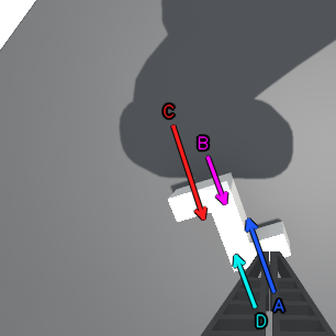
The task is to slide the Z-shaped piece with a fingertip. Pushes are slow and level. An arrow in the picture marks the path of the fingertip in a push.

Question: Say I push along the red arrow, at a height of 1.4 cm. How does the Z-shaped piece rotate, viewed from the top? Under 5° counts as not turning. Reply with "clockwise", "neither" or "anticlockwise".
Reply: anticlockwise
